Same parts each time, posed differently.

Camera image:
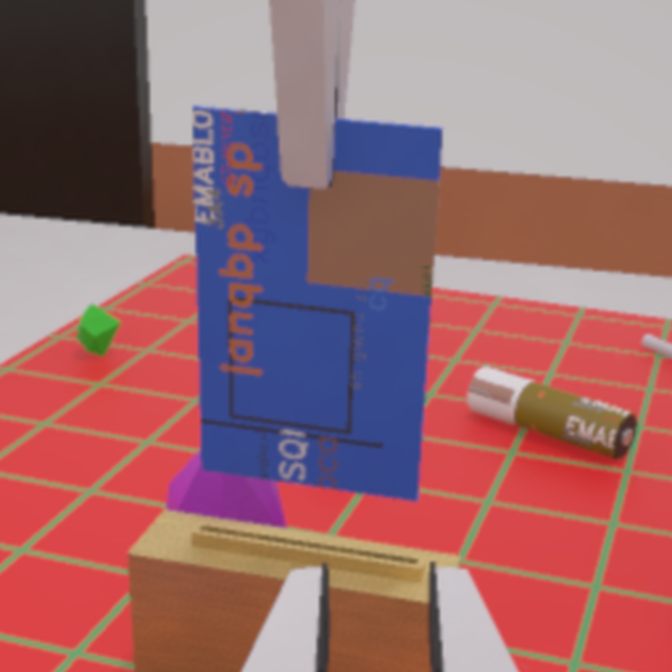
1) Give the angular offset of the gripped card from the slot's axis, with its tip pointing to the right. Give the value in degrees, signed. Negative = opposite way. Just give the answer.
0
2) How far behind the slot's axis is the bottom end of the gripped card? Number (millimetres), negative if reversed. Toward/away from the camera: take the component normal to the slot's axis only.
0.0
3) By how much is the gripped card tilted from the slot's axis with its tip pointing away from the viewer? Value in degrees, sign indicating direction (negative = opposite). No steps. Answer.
0
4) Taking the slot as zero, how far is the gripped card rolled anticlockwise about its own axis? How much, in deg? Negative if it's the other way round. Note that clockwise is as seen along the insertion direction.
0
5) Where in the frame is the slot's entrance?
(306, 544)
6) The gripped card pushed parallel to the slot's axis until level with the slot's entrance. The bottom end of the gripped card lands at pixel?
(306, 544)
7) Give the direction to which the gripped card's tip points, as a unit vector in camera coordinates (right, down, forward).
[-0.04, 0.89, 0.46]
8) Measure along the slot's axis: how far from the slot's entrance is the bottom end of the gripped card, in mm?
16.2 mm

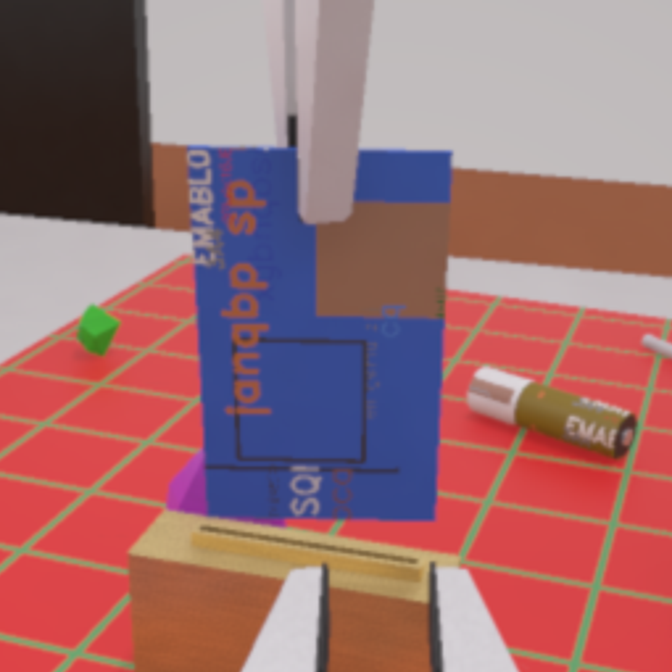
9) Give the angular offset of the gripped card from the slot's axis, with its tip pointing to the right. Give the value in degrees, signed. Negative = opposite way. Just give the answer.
2
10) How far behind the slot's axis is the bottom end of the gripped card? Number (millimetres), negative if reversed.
-8.1
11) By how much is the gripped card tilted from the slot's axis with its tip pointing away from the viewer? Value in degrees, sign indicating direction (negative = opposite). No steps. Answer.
0
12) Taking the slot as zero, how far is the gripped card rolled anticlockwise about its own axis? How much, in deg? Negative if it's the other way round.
13
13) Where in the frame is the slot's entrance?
(306, 544)
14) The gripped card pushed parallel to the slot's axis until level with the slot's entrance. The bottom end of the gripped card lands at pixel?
(320, 561)
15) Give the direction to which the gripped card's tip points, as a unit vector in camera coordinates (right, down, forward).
[-0.02, 0.89, 0.46]
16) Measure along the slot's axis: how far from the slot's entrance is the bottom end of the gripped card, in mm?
11.5 mm

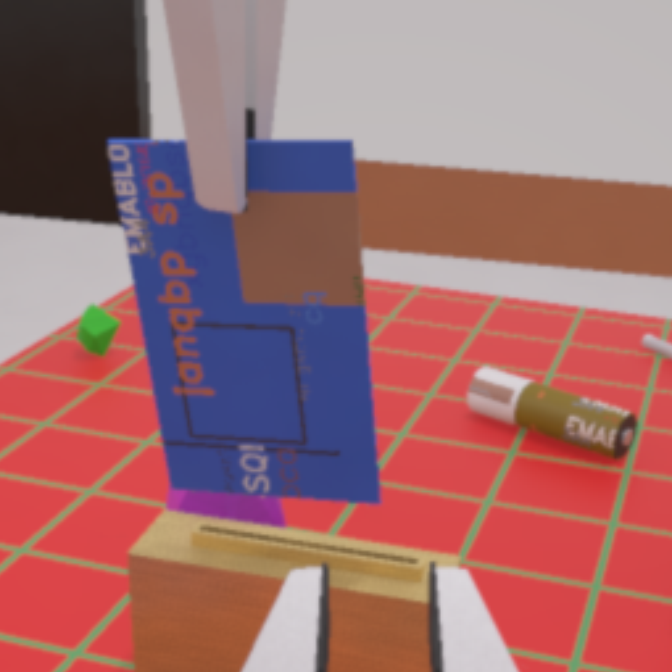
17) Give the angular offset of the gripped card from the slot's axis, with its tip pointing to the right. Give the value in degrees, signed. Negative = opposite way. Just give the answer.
7
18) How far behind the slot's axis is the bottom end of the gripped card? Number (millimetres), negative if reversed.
2.3
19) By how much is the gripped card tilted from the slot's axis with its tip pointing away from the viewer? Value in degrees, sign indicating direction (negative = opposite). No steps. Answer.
3
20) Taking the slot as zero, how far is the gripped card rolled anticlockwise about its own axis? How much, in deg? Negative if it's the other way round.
-1
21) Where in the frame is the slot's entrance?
(306, 544)
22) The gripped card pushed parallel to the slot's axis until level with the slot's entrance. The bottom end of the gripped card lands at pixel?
(273, 539)
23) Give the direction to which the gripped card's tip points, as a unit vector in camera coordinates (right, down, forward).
[0.07, 0.86, 0.51]
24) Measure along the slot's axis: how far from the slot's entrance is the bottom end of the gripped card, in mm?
12.0 mm

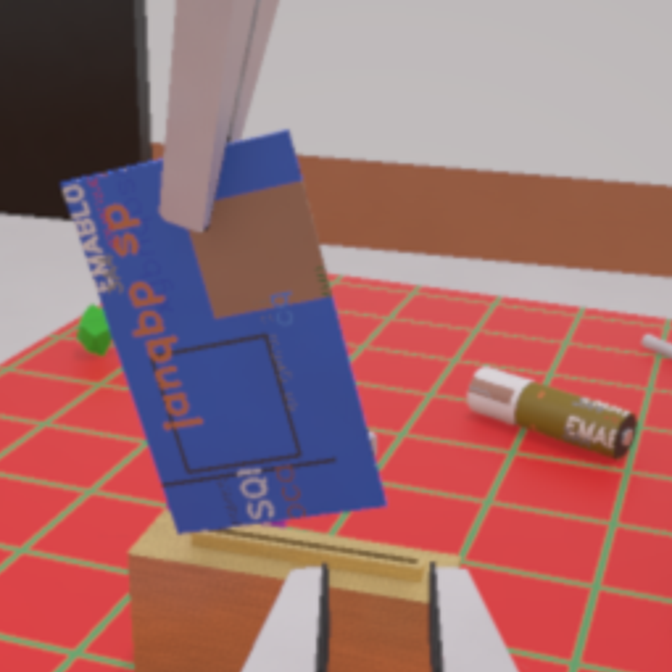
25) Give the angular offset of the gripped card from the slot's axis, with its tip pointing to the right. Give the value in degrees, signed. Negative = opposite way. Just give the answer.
16
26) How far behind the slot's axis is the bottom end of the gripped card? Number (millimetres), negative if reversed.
-6.8
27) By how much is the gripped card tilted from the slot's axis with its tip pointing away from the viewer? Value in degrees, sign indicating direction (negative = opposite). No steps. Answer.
-7
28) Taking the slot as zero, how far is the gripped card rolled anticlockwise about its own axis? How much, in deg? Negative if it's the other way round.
0
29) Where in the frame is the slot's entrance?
(306, 544)
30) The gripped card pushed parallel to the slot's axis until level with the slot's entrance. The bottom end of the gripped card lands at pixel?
(279, 558)
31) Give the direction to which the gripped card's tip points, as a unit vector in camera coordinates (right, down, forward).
[0.24, 0.91, 0.35]
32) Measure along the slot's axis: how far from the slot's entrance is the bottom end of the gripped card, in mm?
10.2 mm

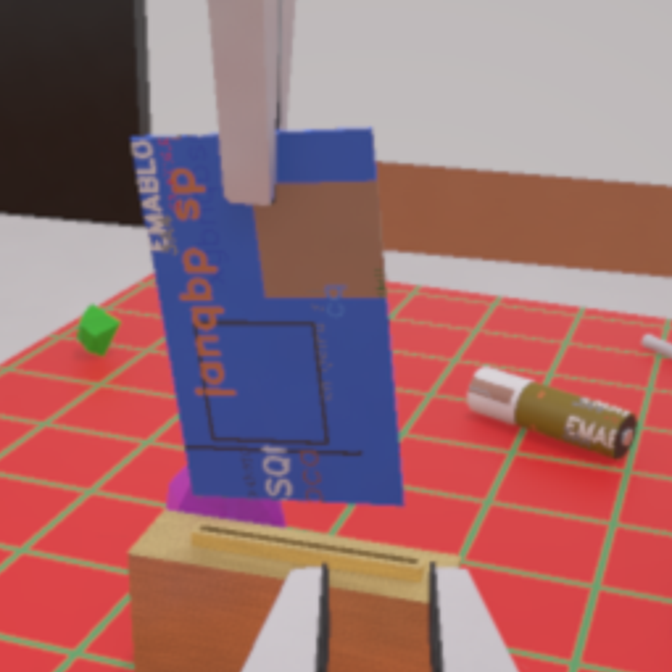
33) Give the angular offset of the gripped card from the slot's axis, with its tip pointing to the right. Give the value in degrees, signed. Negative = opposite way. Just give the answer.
7
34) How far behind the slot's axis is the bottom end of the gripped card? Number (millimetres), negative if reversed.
-2.4
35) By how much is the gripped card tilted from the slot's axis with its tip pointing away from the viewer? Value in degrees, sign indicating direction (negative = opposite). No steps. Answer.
-1
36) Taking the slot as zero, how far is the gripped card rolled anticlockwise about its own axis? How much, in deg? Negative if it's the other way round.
-3
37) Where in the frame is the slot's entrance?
(306, 544)
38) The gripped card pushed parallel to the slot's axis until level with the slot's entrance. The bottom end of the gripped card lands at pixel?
(295, 549)
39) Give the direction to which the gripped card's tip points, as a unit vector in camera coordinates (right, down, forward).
[0.09, 0.90, 0.44]
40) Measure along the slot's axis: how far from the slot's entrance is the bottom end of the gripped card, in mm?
13.3 mm

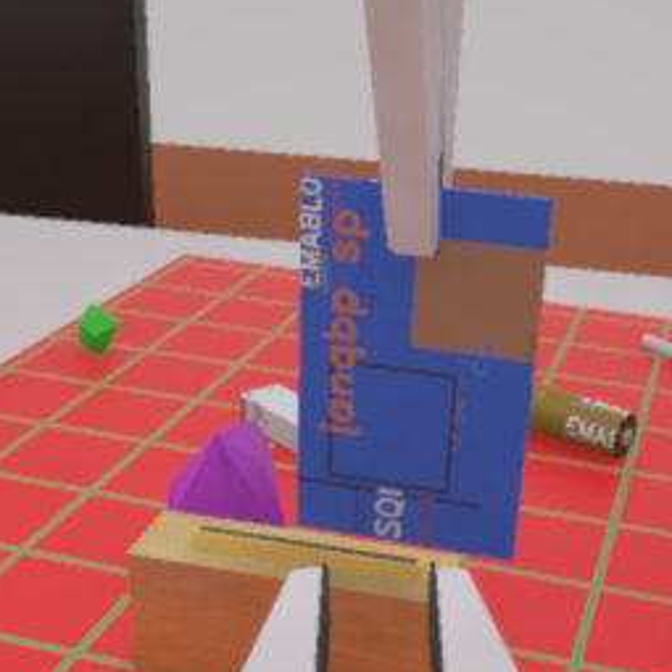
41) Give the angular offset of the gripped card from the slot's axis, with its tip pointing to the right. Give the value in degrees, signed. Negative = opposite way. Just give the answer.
0
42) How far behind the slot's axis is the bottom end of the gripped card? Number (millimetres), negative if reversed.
-4.6
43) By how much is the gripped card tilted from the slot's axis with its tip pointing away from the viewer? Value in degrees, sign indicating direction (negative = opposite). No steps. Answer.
0
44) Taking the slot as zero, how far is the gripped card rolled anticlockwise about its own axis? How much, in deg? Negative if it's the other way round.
-2
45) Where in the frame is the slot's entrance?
(306, 544)
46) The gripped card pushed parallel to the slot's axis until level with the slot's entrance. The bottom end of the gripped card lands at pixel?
(402, 557)
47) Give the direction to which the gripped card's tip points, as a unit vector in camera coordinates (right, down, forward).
[-0.04, 0.89, 0.46]
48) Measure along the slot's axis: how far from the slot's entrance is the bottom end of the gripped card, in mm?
4.0 mm
